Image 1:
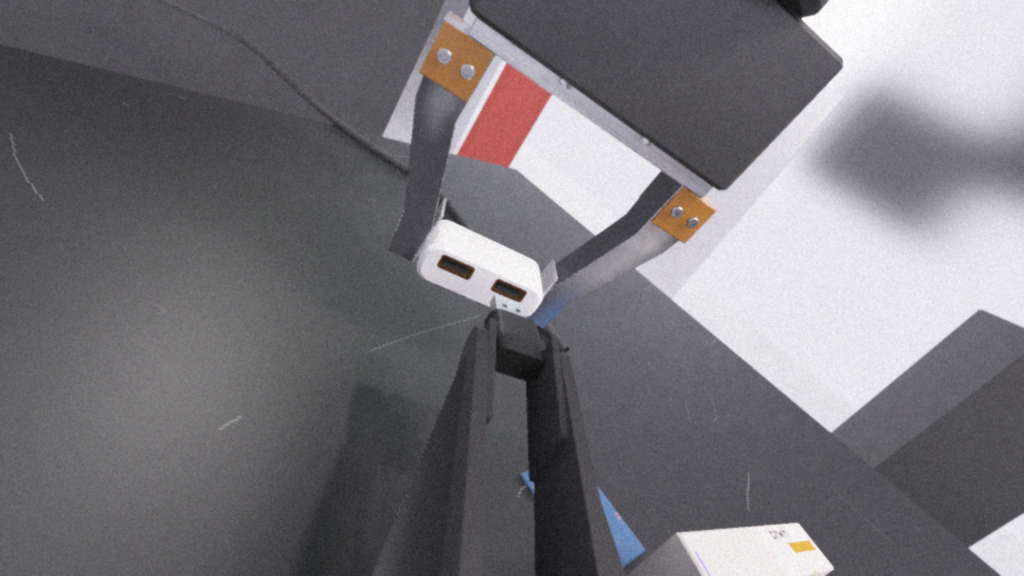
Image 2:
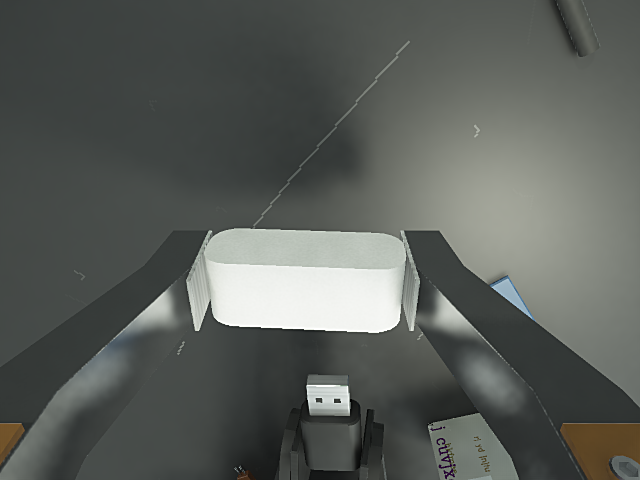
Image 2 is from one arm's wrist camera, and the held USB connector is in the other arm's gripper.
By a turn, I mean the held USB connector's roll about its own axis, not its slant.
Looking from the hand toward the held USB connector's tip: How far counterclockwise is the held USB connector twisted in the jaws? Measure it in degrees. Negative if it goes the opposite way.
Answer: -6
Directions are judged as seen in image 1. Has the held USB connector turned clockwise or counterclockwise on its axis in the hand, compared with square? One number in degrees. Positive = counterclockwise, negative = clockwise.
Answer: -6
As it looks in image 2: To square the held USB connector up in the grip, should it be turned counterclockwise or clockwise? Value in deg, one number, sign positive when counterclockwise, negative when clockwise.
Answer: -6
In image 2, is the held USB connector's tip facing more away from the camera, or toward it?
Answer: Toward
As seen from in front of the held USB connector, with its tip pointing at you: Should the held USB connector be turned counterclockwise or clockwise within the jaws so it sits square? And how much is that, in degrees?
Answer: Clockwise, 6 degrees
